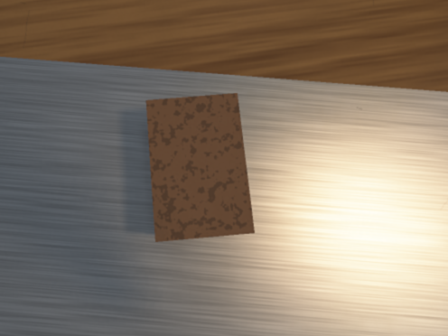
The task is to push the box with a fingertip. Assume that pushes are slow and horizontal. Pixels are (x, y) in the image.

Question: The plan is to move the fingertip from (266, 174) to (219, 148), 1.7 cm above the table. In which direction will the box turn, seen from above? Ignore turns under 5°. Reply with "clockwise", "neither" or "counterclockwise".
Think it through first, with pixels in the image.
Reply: In the image, it goes mostly left.
The center of mass is at (196, 167).
The push's line passes above the center of mass.
Pushing left, above the center of mass, turns it counterclockwise.
Answer: counterclockwise
